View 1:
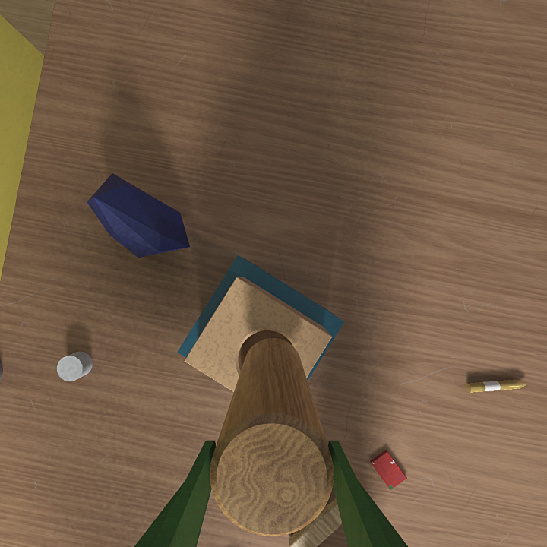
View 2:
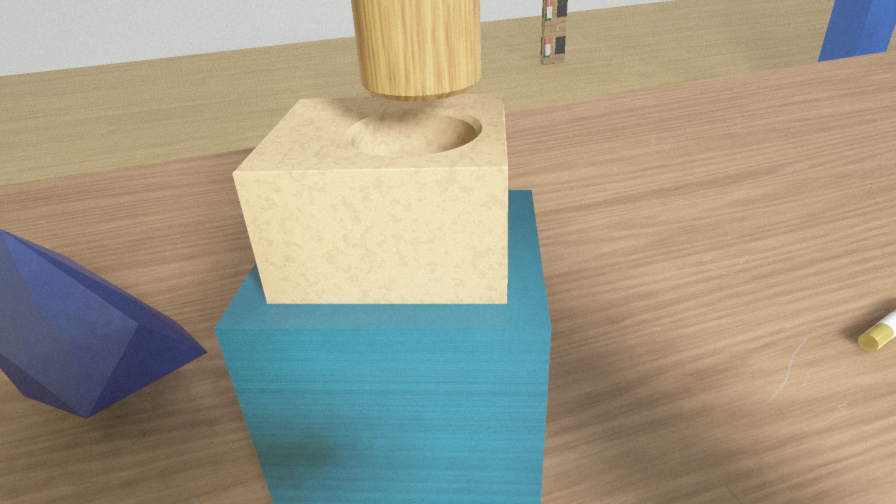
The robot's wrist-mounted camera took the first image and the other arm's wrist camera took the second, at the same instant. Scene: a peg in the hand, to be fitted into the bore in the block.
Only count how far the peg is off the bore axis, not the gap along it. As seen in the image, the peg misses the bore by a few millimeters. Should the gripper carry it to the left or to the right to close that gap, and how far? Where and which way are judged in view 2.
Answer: To the left, 3.1 mm
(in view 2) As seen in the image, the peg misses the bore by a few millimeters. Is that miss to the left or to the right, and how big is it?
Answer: To the right, 3.1 mm
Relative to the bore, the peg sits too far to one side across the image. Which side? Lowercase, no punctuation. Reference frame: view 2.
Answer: right
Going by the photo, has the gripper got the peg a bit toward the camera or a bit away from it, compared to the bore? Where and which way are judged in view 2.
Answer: A bit away from the camera, 1.1 mm.
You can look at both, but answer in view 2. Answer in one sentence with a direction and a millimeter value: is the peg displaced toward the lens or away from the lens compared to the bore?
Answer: It is displaced 1.1 mm away from the lens.
